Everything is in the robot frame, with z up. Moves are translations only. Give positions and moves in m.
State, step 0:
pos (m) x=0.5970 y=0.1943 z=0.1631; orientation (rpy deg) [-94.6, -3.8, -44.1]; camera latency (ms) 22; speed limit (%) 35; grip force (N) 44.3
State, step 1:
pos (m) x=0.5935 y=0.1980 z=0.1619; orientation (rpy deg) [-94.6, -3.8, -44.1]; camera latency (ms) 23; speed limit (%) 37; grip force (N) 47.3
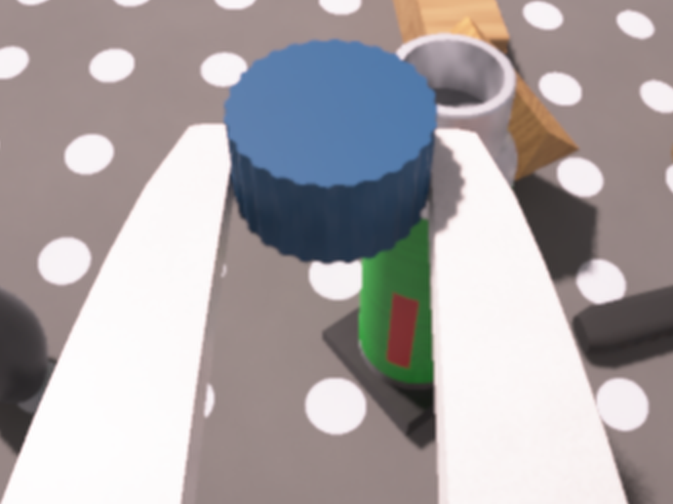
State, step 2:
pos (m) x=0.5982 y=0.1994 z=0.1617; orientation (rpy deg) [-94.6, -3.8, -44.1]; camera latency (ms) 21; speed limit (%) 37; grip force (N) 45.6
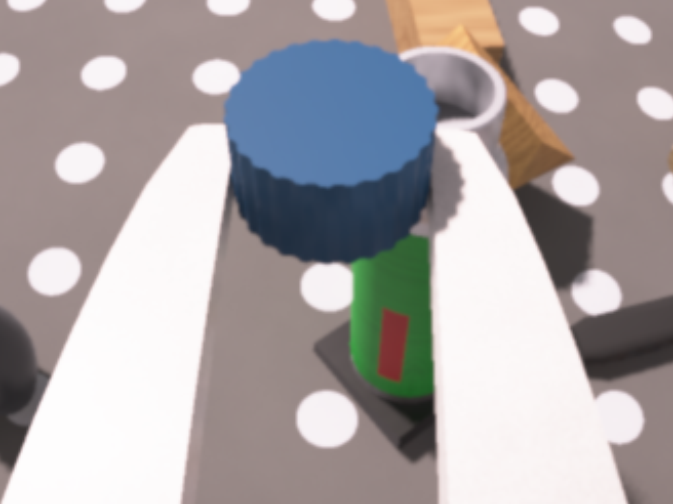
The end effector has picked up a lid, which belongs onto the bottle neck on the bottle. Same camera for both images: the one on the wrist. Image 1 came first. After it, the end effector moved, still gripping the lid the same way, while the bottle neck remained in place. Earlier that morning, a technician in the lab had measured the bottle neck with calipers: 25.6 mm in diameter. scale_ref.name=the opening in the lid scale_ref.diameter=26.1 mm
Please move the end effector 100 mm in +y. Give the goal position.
x=0.5982 y=0.2994 z=0.1617
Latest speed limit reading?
37%
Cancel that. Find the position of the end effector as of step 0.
x=0.5970 y=0.1943 z=0.1631
